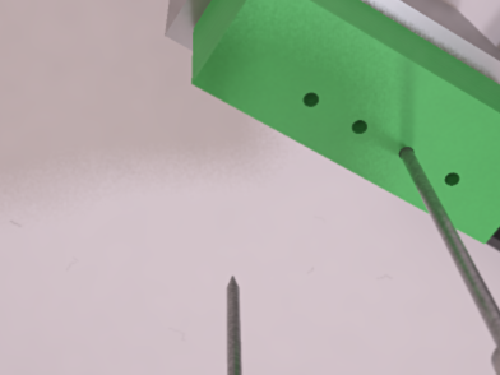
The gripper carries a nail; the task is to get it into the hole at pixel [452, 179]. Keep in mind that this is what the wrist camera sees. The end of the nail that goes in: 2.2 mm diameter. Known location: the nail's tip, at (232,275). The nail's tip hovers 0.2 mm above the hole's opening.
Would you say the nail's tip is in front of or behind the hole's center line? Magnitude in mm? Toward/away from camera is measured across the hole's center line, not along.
behind, 6.4 mm
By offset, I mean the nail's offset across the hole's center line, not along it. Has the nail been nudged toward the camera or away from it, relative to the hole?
Away from it
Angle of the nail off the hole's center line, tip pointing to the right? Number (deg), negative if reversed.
1.6
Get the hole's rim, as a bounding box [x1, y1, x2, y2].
[444, 172, 459, 185]
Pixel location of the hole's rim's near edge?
(450,172)
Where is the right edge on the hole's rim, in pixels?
(459,177)
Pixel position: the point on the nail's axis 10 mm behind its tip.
(233,319)
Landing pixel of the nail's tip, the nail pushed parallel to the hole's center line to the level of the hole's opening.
(232,275)
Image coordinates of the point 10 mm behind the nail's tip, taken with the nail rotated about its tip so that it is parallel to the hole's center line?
(235,319)
